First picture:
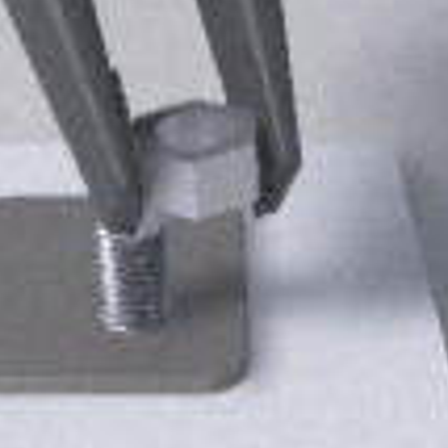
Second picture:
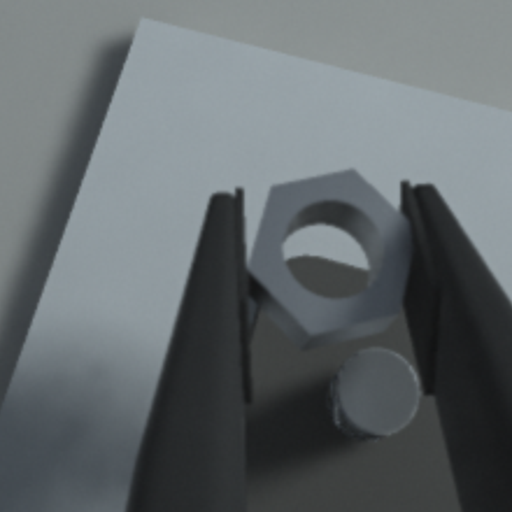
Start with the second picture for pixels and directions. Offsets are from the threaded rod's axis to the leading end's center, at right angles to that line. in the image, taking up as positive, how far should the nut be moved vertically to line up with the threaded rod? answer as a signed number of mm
-14.3 mm
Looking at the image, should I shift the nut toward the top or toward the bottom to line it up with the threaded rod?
Shift it toward the bottom of the image.
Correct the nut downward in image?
Yes
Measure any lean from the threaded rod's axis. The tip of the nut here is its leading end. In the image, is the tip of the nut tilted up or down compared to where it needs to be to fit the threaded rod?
down
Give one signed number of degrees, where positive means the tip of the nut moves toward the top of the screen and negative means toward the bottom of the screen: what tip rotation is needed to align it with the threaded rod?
4
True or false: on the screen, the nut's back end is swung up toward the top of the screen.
True
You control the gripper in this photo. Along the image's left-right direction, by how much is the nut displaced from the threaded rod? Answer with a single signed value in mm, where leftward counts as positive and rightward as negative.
+8.0 mm
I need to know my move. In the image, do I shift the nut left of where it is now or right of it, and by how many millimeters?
Right of it, 8.0 mm
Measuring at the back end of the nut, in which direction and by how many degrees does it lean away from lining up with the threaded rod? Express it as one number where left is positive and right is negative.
-4°
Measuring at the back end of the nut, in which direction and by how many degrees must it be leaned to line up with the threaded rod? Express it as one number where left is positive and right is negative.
+4°
